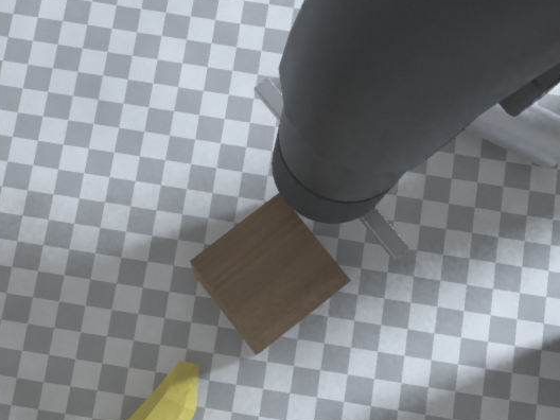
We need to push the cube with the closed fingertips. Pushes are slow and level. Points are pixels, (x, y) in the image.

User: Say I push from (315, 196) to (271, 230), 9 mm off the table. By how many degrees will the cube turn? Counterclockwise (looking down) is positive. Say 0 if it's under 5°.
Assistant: 10
